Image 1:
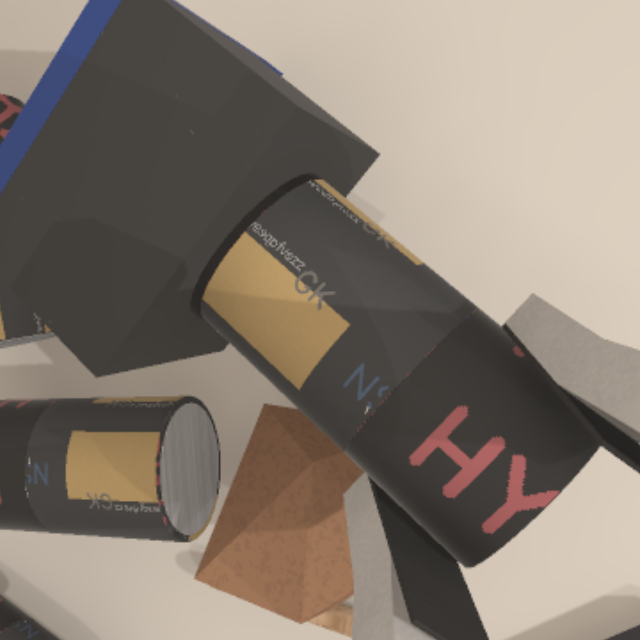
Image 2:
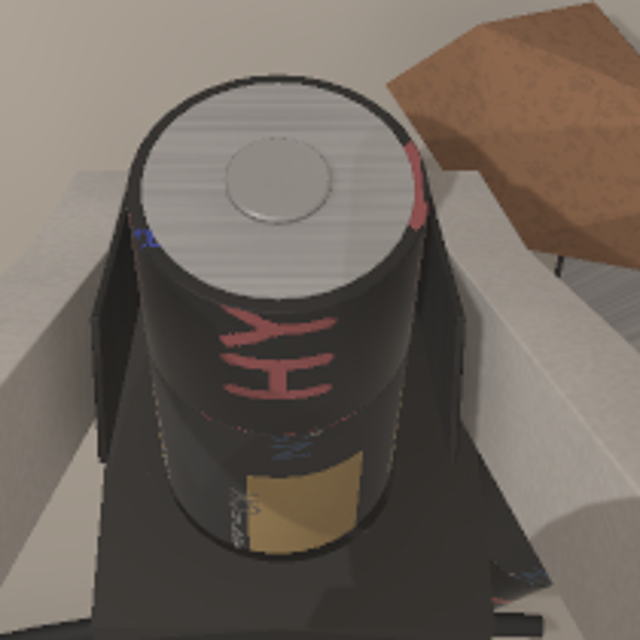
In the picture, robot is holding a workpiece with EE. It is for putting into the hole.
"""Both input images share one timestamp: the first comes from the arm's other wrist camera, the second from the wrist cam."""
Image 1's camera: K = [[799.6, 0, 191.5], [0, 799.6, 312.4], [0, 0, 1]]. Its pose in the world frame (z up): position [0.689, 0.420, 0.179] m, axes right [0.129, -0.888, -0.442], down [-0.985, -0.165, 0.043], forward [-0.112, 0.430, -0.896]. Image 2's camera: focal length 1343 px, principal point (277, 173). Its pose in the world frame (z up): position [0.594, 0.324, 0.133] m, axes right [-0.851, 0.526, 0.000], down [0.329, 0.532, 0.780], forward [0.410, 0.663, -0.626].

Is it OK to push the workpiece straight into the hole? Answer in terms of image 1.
Yes. It's lined up and straight, so push it straight in.
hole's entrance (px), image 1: (257, 248)
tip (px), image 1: (264, 251)
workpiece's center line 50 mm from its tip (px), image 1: (483, 445)
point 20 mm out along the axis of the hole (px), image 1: (338, 321)
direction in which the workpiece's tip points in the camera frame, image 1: [-0.69, -0.66, 0.31]
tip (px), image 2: (278, 445)
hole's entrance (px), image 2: (281, 449)
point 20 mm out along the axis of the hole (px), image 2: (281, 379)
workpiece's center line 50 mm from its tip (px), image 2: (278, 242)
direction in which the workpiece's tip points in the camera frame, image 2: [0.00, 0.62, 0.78]
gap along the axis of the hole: 1.3 mm
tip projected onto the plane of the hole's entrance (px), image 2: (278, 449)
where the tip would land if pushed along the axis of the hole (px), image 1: (259, 246)
